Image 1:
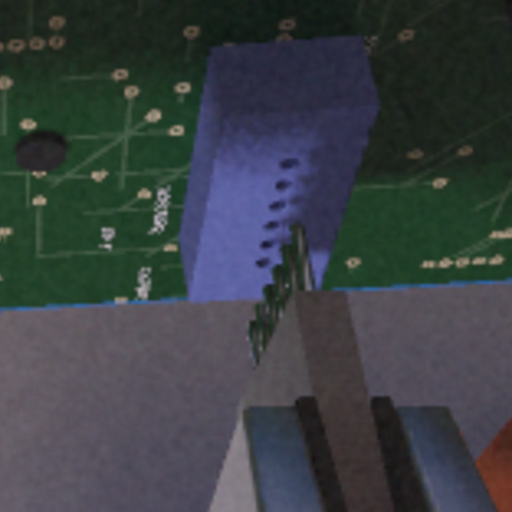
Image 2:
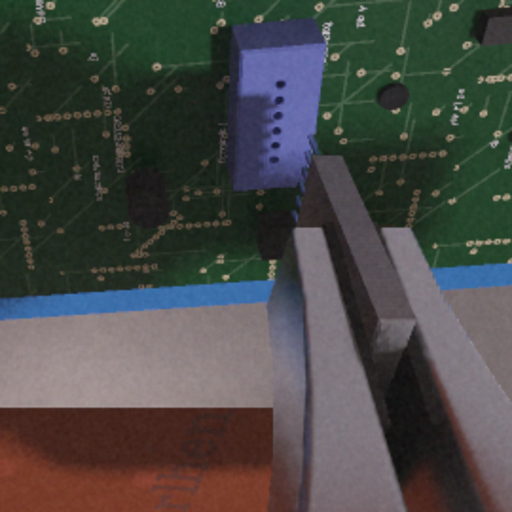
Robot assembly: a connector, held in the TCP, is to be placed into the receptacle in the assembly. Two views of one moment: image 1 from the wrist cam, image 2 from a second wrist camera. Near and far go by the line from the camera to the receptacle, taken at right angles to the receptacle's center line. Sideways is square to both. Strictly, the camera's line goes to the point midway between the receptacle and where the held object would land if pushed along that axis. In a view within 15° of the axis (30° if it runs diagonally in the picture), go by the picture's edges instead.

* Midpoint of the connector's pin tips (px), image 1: (273, 277)
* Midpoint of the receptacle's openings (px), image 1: (275, 216)
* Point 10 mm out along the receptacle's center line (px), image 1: (297, 322)
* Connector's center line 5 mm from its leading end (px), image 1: (284, 335)
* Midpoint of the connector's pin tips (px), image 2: (302, 176)
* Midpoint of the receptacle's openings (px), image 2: (277, 124)
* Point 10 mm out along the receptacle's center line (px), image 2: (292, 168)
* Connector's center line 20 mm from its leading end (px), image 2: (342, 282)
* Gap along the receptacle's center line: 8 mm
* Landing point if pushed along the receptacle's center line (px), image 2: (289, 141)
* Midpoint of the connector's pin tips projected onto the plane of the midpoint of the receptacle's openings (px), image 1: (256, 193)
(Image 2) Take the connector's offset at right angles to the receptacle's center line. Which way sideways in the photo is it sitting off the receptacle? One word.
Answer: right
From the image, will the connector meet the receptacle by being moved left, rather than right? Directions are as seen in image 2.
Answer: Yes
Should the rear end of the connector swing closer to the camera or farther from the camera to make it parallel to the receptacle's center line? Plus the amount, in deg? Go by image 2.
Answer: 1.3° farther
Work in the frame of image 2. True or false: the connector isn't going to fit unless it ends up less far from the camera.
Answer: True
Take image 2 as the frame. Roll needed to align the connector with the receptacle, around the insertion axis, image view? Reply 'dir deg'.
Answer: ccw 5.2
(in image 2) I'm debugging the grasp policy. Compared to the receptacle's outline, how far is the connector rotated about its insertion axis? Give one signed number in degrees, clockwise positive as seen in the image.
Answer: 5.2°
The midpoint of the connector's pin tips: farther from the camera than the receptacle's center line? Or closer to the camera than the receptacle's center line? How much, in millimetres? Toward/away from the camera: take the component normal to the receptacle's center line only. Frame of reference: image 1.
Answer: 4 mm closer
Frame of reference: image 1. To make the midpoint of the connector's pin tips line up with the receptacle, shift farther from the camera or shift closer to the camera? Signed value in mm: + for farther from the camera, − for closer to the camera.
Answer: 4
